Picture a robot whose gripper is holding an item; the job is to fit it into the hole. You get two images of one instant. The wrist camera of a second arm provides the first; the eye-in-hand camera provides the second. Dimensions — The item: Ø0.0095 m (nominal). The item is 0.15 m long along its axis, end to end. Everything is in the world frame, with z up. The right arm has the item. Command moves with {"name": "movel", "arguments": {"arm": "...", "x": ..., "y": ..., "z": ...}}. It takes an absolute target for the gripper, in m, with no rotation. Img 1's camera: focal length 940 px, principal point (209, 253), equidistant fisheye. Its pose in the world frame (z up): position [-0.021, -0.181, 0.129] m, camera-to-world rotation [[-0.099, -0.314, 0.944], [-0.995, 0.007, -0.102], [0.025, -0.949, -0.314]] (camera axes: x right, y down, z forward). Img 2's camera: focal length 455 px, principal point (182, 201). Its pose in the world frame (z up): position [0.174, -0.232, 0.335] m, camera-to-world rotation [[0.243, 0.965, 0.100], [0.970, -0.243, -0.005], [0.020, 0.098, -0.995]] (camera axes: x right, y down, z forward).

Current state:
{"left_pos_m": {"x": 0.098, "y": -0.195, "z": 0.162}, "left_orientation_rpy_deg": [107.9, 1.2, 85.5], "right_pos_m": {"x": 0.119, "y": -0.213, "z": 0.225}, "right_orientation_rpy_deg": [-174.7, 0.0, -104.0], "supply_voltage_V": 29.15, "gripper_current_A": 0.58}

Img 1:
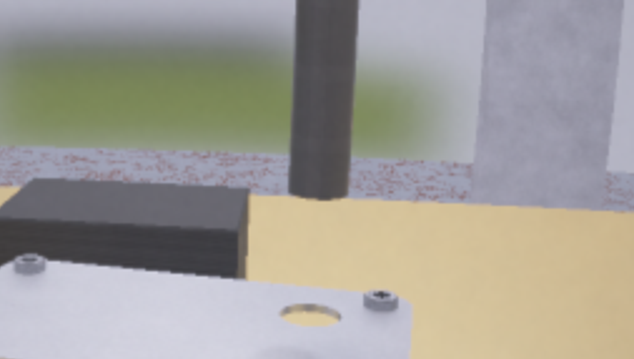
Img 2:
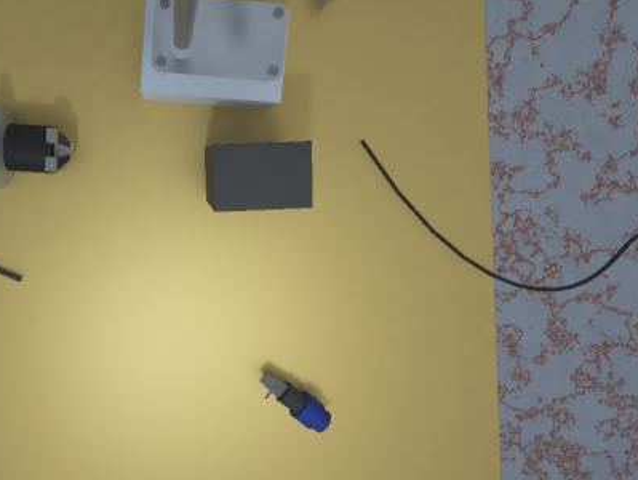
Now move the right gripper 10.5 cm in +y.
{"name": "movel", "arguments": {"arm": "right", "x": 0.119, "y": -0.108, "z": 0.225}}
